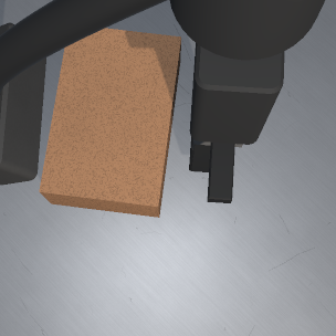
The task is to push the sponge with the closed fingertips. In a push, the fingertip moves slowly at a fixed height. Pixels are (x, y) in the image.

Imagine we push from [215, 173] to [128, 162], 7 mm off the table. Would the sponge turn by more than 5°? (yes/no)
yes
